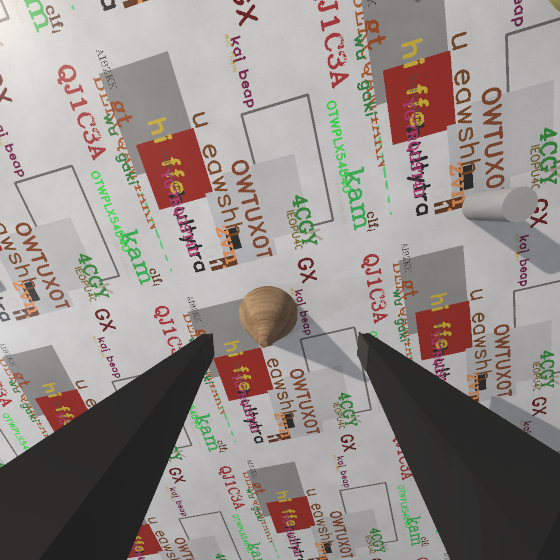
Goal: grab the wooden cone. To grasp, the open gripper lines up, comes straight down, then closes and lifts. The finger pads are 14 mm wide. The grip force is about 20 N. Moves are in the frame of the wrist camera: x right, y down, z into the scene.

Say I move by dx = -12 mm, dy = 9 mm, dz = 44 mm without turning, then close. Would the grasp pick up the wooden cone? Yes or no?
Yes

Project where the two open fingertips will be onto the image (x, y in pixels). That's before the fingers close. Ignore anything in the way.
(212, 342) and (322, 341)

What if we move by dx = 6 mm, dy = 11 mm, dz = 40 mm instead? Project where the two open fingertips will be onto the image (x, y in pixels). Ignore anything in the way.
(236, 345) and (348, 345)

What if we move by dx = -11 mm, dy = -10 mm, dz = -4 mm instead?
(190, 327) and (338, 326)

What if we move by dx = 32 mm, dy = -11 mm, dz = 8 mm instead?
(273, 321) and (409, 320)
